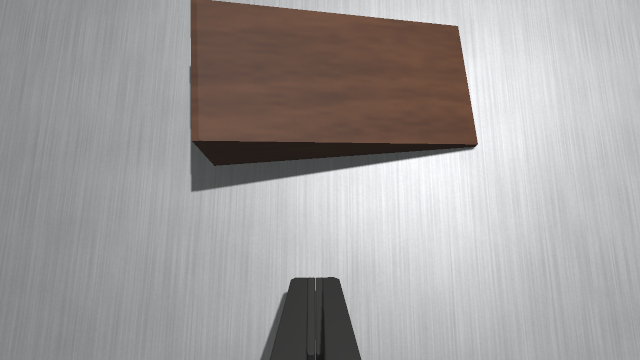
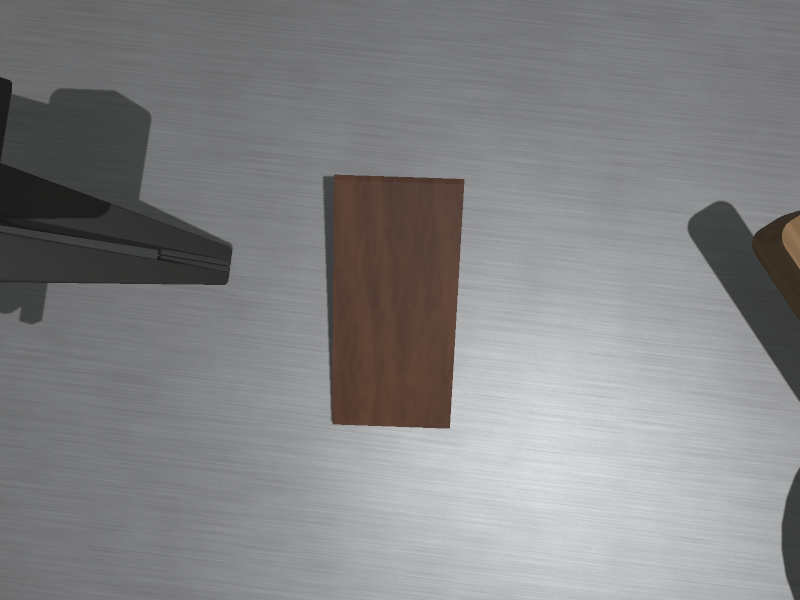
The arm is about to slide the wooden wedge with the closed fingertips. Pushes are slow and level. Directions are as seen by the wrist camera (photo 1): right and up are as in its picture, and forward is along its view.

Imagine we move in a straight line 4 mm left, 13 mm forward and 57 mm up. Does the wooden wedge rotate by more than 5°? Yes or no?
No

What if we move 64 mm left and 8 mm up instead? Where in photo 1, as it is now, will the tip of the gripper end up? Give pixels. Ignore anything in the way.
(108, 255)
